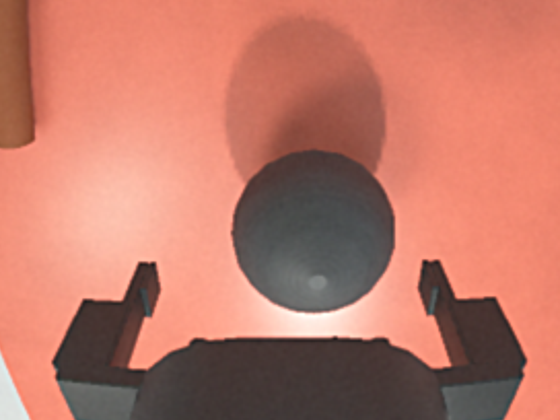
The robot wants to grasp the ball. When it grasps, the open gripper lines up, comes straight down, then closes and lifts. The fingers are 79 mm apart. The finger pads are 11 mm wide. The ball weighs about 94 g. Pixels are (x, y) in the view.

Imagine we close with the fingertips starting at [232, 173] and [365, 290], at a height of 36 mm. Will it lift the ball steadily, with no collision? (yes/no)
yes
